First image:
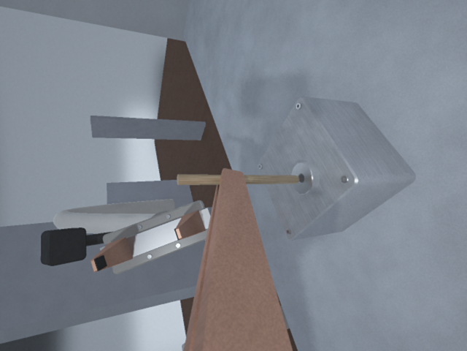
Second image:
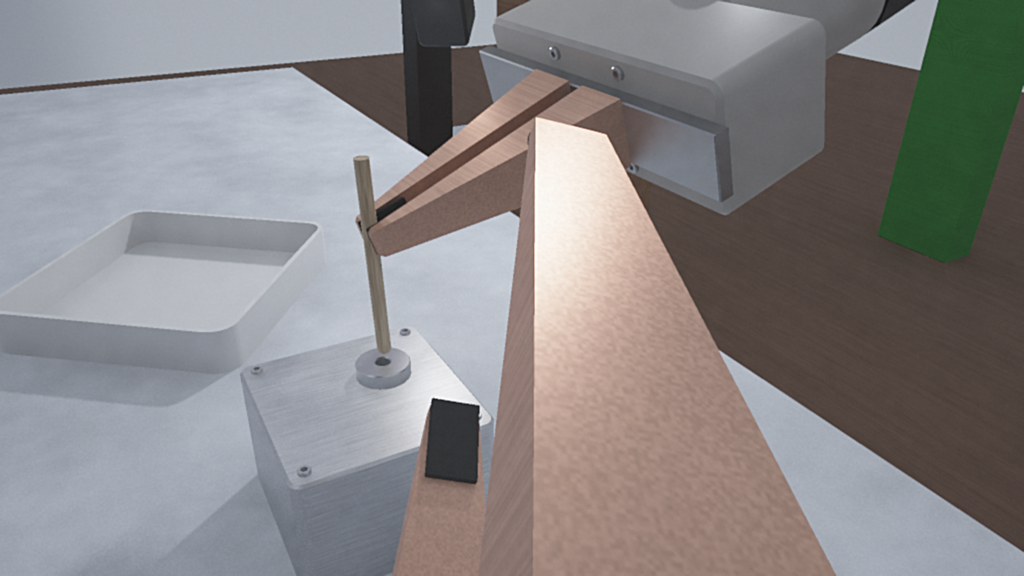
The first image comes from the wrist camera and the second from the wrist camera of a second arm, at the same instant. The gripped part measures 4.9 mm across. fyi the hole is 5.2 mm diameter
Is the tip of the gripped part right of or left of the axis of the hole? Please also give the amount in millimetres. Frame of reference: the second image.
Right, 0.9 mm

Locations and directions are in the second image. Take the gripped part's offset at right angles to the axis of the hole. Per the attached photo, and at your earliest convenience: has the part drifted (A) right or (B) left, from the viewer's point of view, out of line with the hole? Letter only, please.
A

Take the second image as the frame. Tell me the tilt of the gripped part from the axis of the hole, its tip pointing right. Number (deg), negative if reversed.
2.3

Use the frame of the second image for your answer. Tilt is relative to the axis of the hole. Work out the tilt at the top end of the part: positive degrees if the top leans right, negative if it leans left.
-2.3°
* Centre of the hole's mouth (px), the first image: (300,178)
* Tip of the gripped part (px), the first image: (298,179)
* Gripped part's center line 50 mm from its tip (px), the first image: (216,179)
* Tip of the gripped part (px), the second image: (384,353)
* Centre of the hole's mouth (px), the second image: (382,361)
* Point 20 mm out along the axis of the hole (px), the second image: (379,310)
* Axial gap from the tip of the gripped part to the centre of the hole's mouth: 2.7 mm
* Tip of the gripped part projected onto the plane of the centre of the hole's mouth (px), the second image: (385,359)
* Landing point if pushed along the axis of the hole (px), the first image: (302,179)
